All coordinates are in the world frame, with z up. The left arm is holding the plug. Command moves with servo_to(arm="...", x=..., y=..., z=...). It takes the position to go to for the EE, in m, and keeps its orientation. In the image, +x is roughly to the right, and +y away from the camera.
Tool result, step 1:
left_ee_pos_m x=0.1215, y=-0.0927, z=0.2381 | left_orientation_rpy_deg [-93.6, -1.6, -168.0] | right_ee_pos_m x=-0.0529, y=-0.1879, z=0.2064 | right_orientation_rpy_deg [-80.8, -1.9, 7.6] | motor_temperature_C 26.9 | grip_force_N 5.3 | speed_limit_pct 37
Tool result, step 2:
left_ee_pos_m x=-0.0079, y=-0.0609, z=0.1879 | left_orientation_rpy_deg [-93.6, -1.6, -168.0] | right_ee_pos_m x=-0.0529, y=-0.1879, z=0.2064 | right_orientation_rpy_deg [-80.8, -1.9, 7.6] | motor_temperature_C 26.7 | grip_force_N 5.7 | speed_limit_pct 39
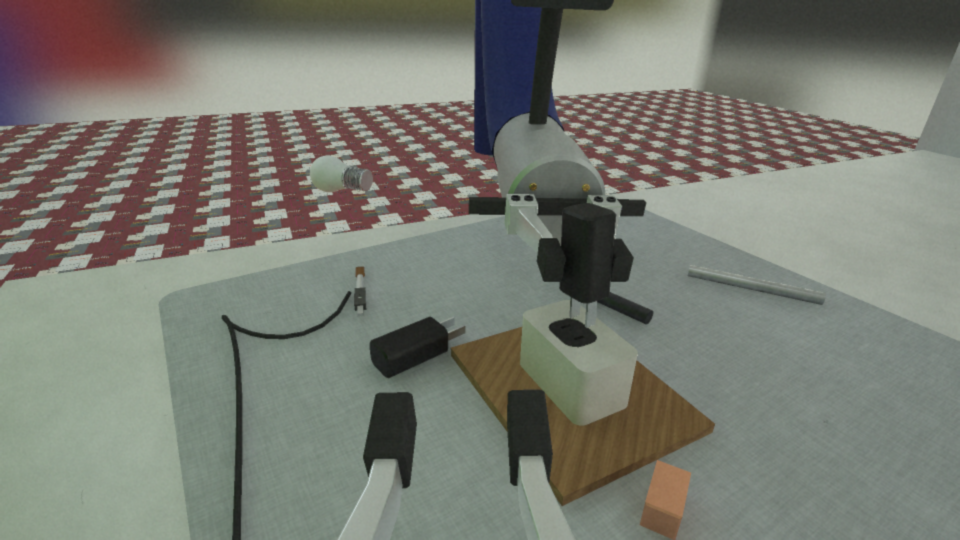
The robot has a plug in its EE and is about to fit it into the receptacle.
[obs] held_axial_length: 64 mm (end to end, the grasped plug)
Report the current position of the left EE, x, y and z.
x=-0.0079, y=-0.0609, z=0.1879
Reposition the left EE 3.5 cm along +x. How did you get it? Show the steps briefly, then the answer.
Now at x=-0.0079, y=-0.0609, z=0.1879
Move by x=0.0350, y=0.0000, z=0.0000
x: -0.0079 + 0.0350 = 0.0271
y: -0.0609 + 0.0000 = -0.0609
z: 0.1879 + 0.0000 = 0.1879
So: servo_to(arm="left", x=0.0271, y=-0.0609, z=0.1879)
